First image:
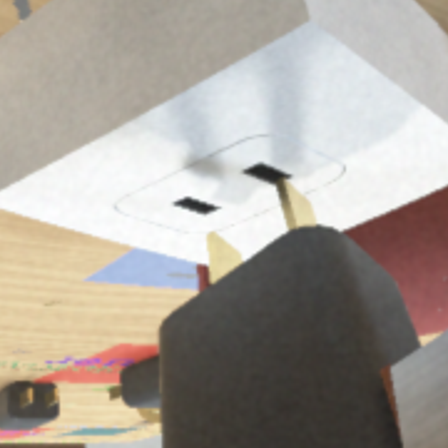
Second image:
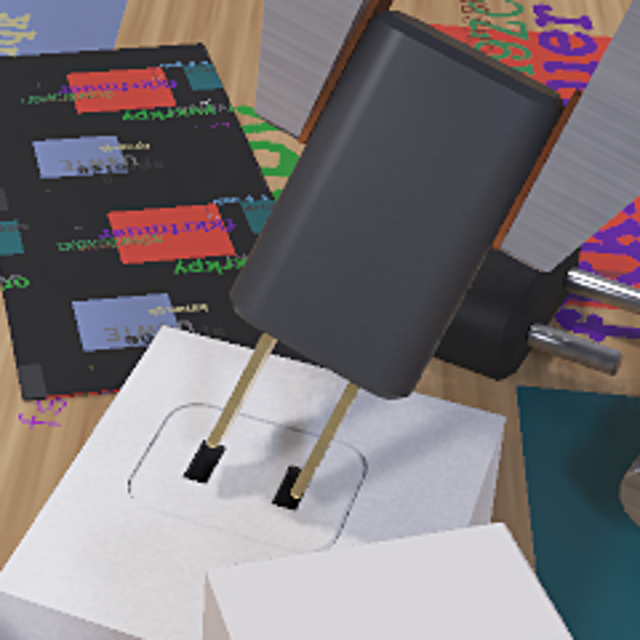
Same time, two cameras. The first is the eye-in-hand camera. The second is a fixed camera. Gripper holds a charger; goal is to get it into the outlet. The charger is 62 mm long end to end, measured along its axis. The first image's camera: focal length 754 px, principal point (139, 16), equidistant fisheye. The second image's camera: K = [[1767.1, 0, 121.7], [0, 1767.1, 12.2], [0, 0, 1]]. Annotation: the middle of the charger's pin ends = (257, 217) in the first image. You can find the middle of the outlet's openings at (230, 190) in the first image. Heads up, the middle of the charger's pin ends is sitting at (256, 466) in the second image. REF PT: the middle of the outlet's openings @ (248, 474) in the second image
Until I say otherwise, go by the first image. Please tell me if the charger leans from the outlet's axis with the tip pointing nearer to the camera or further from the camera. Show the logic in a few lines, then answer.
If it were straight, the charger would be seen about 70° from end-on
It's seen about 39° from end-on
Its tail end leans 70 - 39 = 31° nearer to the camera, so its tip points further from the camera
So: further
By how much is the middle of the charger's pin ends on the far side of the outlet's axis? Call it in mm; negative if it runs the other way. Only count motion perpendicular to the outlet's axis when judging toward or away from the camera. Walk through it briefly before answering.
The first image: tip at (257, 217), outlet at (230, 190)
The second image: tip at (256, 466), outlet at (248, 474)
Let g be the gap along the axis, d the offset away from the first image's camera, and s the offset to the right in the first image
s ≈ 3.0 mm
In the first image it looks 4.4 mm out along the axis: 0.92 g + 0.39 d - 0.01 s = 4.4
In the second image it looks 1.1 mm out along the axis: 0.75 g - 0.44 d - 0.5 s = 1.1
Solving: g = 4.2 mm, d = 1.3 mm
So: 1.3
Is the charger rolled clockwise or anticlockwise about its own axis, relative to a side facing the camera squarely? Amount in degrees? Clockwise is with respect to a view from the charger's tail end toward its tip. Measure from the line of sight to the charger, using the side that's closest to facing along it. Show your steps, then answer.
Across its tip, its midline runs from (219, 245) to (296, 187)
Square to the camera, that would run from (208, 228) to (306, 205)
So it's rolled about 30° anticlockwise
So: anticlockwise, 30°
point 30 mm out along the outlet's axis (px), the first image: (266, 399)
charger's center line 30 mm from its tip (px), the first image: (292, 380)
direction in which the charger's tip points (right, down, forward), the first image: [0.00, -0.38, 0.93]
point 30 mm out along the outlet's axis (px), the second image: (259, 294)
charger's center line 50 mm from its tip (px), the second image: (429, 137)
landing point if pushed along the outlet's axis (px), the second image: (254, 491)
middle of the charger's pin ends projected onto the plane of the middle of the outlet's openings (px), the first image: (252, 190)
